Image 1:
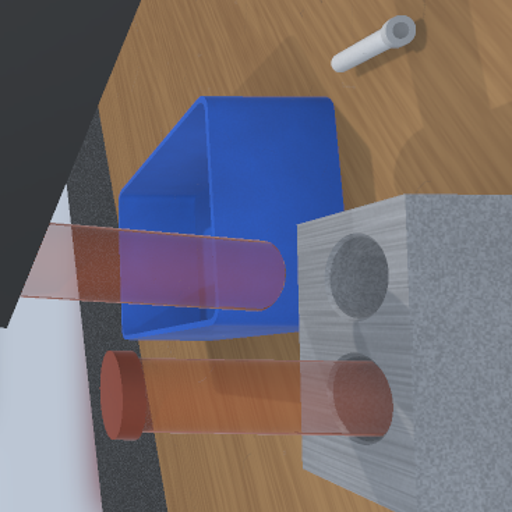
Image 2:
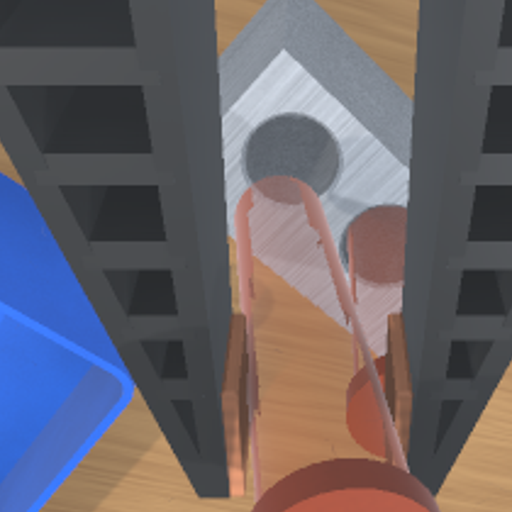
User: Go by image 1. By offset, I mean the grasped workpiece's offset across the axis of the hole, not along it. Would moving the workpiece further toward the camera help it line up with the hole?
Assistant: Yes

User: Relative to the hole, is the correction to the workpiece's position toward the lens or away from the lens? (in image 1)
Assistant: Toward the lens

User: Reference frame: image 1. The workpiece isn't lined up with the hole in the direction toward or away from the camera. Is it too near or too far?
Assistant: Too far

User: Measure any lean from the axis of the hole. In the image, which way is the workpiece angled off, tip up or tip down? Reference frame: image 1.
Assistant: Tip down

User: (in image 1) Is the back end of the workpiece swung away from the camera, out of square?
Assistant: No

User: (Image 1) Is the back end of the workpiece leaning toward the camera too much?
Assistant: Yes
